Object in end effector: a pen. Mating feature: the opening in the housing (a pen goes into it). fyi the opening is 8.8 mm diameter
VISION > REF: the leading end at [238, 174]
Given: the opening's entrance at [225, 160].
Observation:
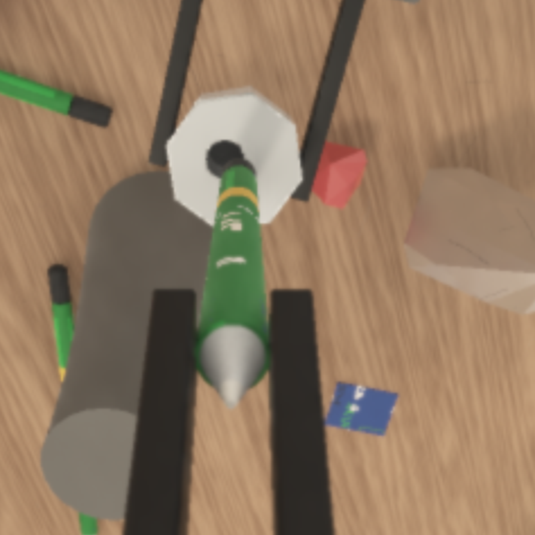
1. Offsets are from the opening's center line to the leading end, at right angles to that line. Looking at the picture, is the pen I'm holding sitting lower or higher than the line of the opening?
lower
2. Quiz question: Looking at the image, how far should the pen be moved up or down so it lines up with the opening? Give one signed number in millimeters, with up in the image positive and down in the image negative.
+3.3 mm
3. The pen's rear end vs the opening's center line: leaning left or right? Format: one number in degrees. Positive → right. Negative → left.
0.0
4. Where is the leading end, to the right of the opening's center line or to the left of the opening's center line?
right
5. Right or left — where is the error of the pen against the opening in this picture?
Right
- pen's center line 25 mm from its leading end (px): [238, 191]
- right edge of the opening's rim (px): [244, 160]
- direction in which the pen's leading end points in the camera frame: [0.01, -0.34, 0.94]
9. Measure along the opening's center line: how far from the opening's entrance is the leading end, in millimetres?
Can't tell exactly when looking along the axis: about 0 to 15 mm. A look from the side would help.
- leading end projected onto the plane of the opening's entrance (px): [238, 174]
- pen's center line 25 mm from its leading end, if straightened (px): [238, 191]
